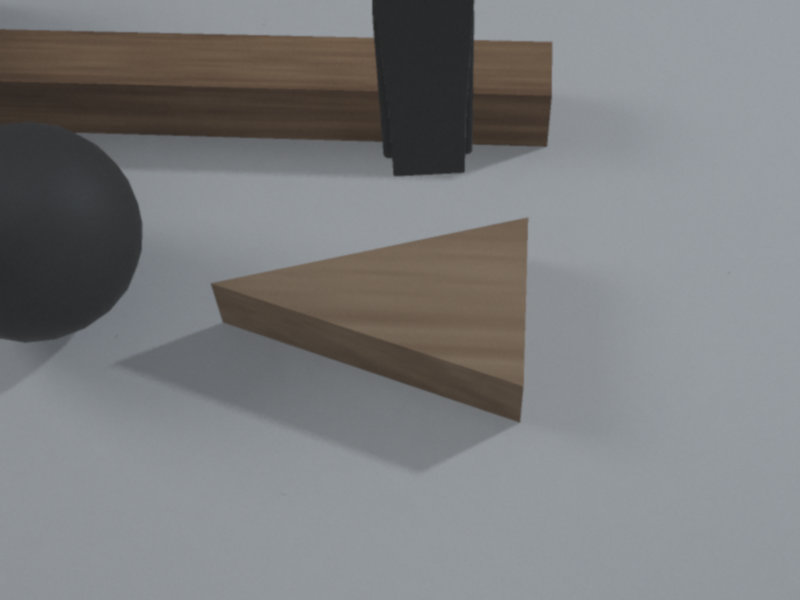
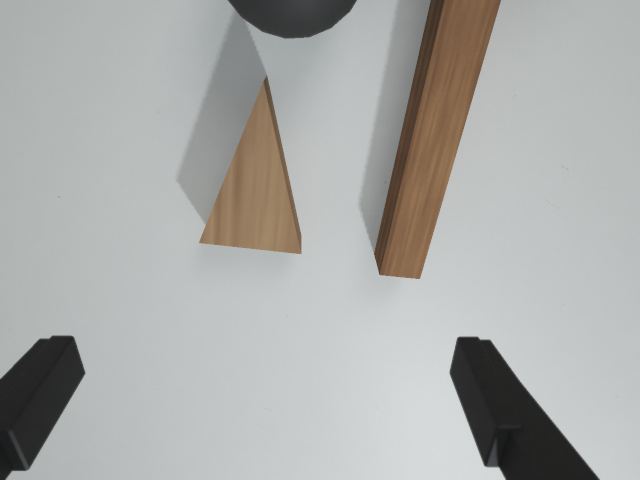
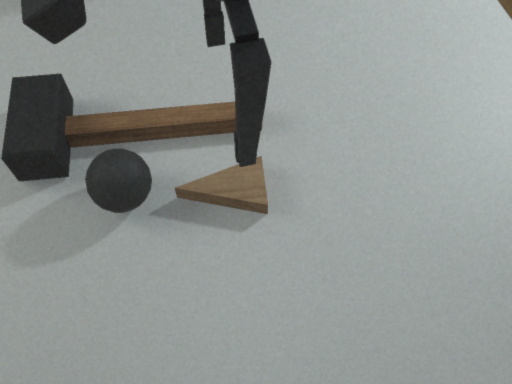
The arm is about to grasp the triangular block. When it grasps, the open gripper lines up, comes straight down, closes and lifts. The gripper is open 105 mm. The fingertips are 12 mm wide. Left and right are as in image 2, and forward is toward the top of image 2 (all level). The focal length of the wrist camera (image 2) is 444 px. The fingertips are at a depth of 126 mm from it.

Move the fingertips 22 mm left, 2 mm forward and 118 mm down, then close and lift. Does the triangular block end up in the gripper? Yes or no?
Yes

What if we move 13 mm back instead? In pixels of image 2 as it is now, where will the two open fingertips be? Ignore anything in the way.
[92, 387] and [446, 386]

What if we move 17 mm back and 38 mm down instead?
[138, 315] and [417, 316]

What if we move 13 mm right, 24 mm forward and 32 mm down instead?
[147, 227] and [474, 230]

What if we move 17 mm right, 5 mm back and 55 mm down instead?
[190, 264] and [454, 266]

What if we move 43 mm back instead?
[115, 453] and [434, 451]

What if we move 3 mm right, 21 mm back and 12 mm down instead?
[124, 376] and [443, 376]

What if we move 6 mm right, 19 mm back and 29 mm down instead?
[148, 336] and [439, 337]
